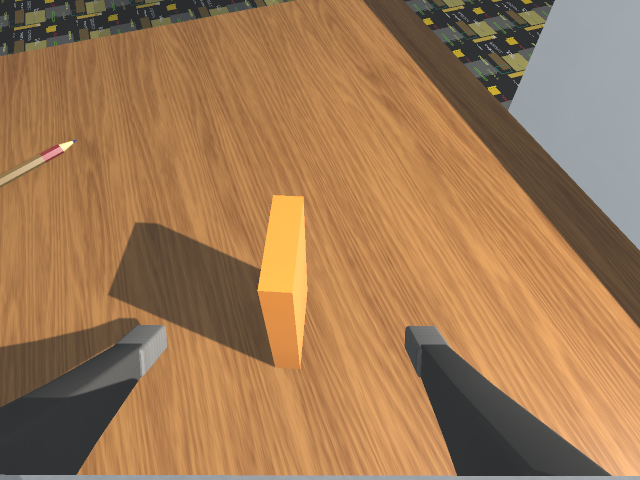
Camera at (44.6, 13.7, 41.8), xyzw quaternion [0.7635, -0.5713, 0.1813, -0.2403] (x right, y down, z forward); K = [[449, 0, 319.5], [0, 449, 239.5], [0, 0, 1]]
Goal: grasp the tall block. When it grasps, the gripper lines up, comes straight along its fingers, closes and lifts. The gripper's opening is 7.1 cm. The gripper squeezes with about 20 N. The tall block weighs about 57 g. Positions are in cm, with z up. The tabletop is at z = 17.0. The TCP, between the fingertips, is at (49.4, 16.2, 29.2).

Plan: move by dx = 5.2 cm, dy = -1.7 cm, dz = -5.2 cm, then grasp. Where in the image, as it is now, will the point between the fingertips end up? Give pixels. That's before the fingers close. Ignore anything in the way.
(364, 288)

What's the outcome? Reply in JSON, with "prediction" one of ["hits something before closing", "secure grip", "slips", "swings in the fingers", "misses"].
{"prediction": "hits something before closing"}
